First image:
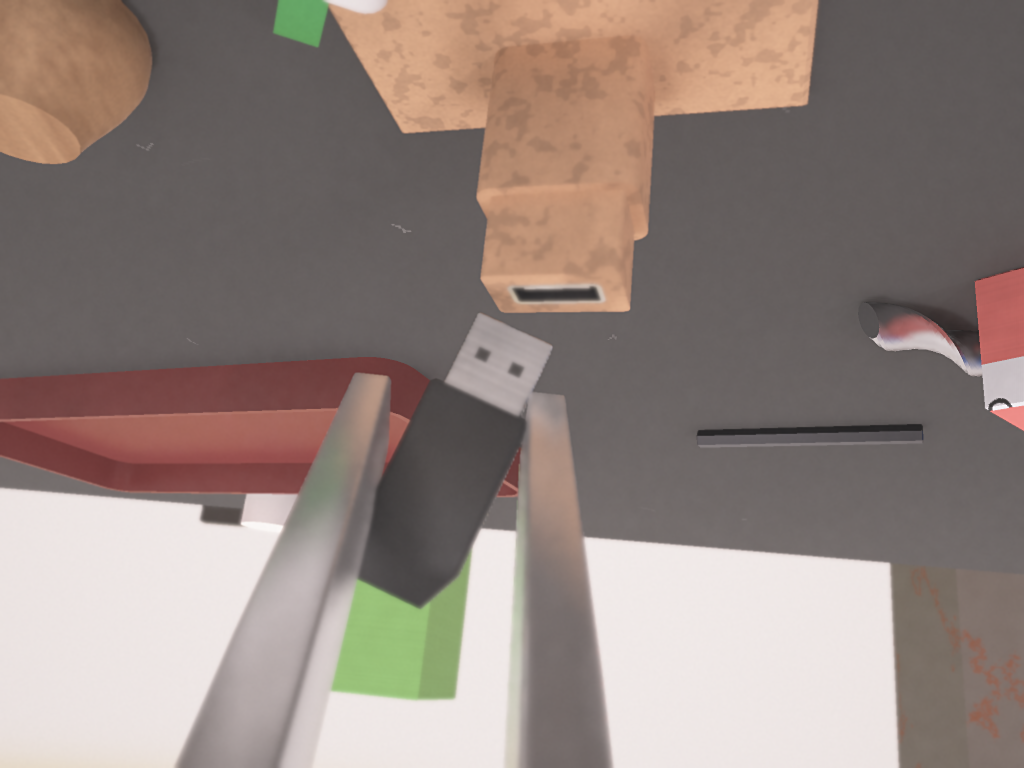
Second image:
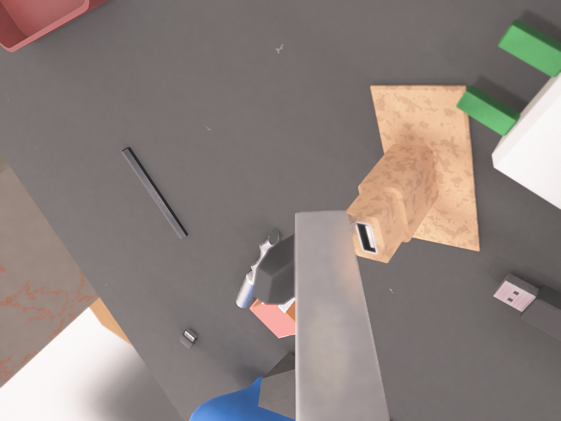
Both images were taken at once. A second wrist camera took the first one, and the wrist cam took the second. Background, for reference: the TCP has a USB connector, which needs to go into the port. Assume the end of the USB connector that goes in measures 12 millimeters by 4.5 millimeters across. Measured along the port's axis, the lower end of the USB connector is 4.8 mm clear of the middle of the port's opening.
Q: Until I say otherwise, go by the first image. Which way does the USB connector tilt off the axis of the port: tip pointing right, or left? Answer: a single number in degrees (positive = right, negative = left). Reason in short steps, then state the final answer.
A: Tip at (515, 332)
30 mm back along its center line: (425, 517)
If it were straight, that would be at (494, 534)
The difference has a component of 71.2 px left
At about 7.21 px/mm, that's 71.2 / 7.21 = 9.9 mm
Its rear end leans asin(9.9 / 30) = 19° that way, so its tip points right
Final answer: +19
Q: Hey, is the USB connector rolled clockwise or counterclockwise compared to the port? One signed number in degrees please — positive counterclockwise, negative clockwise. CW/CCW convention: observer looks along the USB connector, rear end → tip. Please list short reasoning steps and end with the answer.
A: Across its tip, its midline runs from (478, 315) to (552, 349)
Matched to the port, that would run from (480, 319) to (551, 345)
So it's rolled about 18° clockwise
Final answer: -18
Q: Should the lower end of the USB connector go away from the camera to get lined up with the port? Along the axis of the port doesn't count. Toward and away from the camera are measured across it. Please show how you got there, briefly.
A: The first image: tip at (515, 332), port at (556, 294)
The second image: tip at (348, 231), port at (366, 237)
Let g be the gap along the axis, d the offset away from the first image's camera, and s the offset to the right in the first image
s ≈ -5.4 mm
In the first image it looks 6.1 mm out along the axis: 0.9 g + 0.43 d + 0.01 s = 6.1
In the second image it looks -5.9 mm across the axis (right is positive): -0.93 d + 0.35 s = -5.9
Solving: g = 4.8 mm, d = 4.3 mm
Final answer: no
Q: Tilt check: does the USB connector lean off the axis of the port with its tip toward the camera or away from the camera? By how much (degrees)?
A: toward, 6°
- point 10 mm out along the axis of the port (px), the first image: (550, 358)
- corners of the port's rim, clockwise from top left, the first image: (511, 287), (596, 285), (601, 300), (519, 301)
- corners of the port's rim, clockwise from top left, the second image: (356, 222), (369, 225), (376, 253), (363, 249)
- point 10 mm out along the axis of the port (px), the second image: (351, 258)
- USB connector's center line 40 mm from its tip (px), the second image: (265, 284)
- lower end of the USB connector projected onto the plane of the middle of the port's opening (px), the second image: (355, 221)
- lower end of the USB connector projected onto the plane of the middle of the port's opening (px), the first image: (518, 302)
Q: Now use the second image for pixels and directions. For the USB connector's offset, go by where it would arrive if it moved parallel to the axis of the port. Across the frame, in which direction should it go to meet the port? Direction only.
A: right
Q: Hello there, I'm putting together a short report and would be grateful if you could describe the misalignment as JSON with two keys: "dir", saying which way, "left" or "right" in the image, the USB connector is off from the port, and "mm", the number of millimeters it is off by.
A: {"dir": "left", "mm": 6.0}
